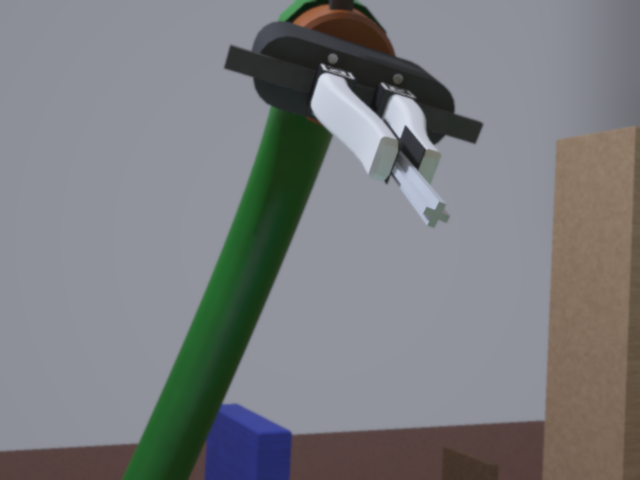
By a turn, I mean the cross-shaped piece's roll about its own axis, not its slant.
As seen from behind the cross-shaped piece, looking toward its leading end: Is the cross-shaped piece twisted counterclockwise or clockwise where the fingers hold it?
Counterclockwise
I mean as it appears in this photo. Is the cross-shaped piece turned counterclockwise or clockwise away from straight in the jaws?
Clockwise
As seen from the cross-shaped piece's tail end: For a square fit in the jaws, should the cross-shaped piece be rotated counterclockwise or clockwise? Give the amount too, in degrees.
Clockwise, 5.9°
